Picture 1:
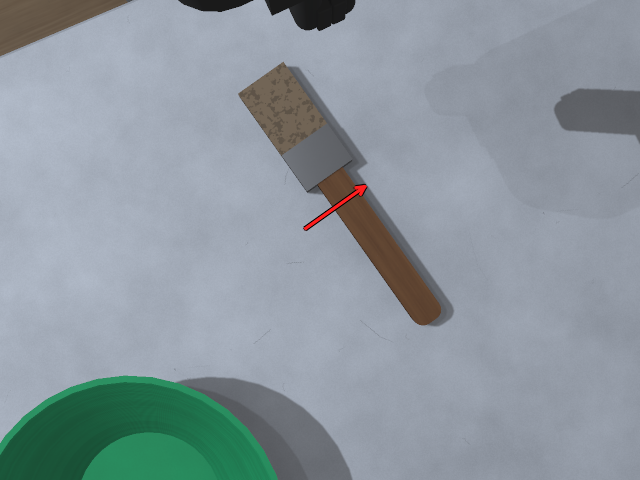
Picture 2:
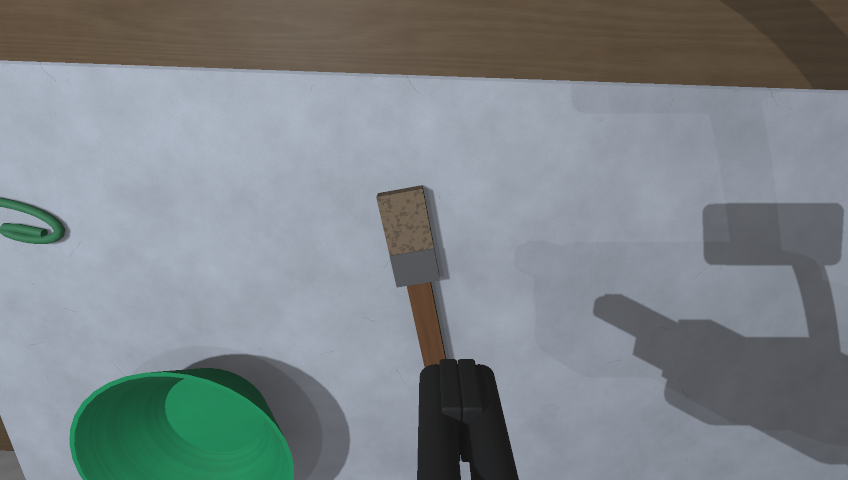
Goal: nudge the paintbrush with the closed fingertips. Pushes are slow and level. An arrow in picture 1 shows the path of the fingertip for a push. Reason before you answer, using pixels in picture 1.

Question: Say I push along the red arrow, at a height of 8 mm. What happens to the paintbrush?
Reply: Center of mass: (334, 183)
Path: (305, 228) to (364, 186)
Looking along the push, its line passes 12 mm right of the center of mass.
Pushing on the right turns it counterclockwise.
Answer: It slides, and turns counterclockwise by about 25° (seen from above).
